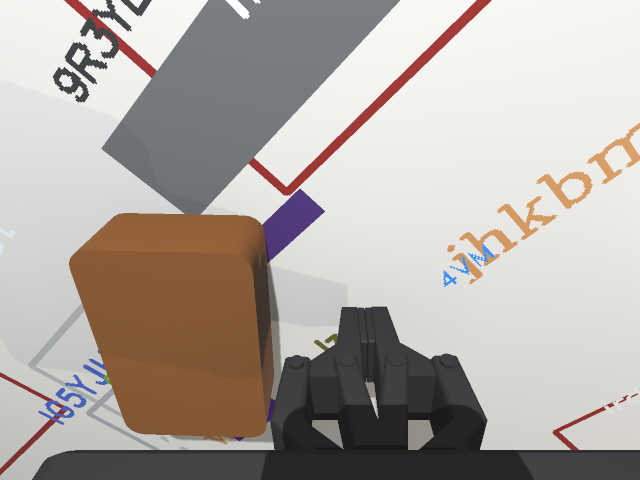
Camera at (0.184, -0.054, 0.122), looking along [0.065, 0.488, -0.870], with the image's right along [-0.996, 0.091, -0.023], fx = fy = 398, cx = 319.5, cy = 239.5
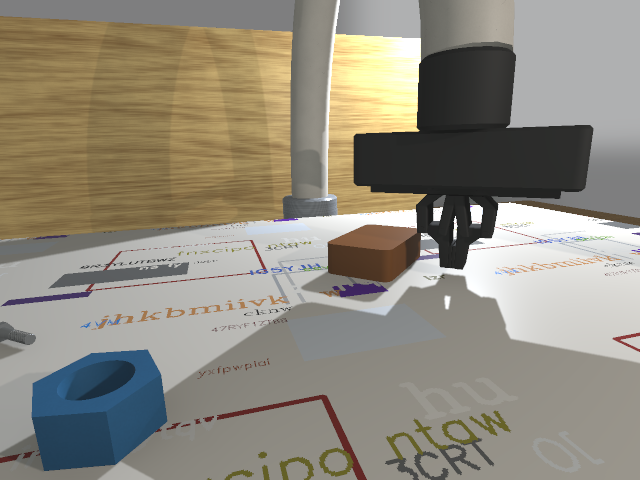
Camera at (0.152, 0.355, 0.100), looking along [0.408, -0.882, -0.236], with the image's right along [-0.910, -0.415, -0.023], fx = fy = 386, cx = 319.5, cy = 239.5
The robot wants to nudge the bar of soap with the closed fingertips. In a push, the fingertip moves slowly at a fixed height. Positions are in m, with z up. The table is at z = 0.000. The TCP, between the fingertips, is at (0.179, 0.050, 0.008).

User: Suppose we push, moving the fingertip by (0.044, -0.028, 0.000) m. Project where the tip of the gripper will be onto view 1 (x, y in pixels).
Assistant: (235, 273)

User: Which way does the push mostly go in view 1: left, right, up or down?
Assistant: left

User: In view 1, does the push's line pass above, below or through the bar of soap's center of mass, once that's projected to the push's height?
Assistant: Above it

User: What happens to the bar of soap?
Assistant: It slides, and turns counterclockwise by about 20° (seen from above).
